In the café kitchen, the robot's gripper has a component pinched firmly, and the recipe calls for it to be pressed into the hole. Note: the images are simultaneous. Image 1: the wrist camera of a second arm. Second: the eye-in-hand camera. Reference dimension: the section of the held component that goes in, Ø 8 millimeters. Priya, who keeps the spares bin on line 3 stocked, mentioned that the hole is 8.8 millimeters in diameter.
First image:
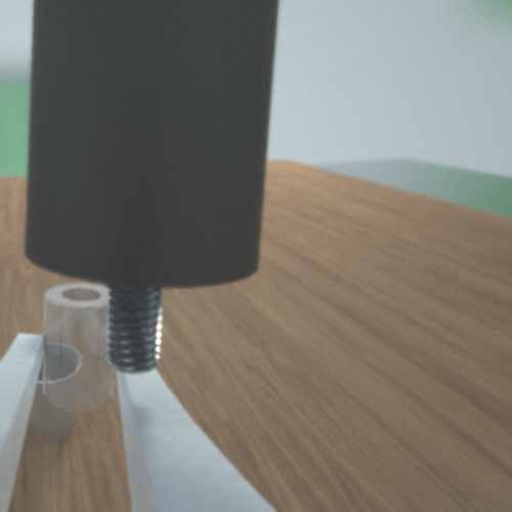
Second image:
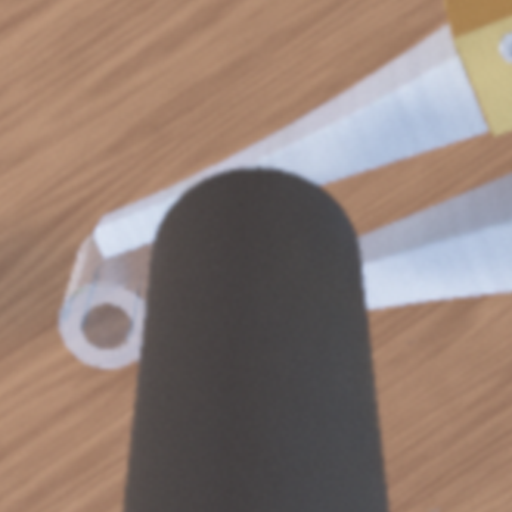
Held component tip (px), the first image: x=131, y=361
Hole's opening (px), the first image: x=81, y=294
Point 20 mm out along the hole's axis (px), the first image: x=83, y=204
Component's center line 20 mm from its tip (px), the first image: x=138, y=231
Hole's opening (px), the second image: x=107, y=326
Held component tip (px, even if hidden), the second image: x=255, y=218
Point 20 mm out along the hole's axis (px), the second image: x=92, y=391
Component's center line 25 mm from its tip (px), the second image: x=255, y=290
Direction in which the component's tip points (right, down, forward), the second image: [0.00, -0.30, 0.95]
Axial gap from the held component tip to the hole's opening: 0.5 mm
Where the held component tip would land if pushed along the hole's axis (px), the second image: x=255, y=217
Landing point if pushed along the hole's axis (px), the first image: x=131, y=365

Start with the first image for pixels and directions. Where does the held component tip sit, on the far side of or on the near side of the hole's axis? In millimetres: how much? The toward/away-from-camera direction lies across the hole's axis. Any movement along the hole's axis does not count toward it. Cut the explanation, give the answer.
30.7 mm to the near side

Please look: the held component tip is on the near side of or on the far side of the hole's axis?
Near side
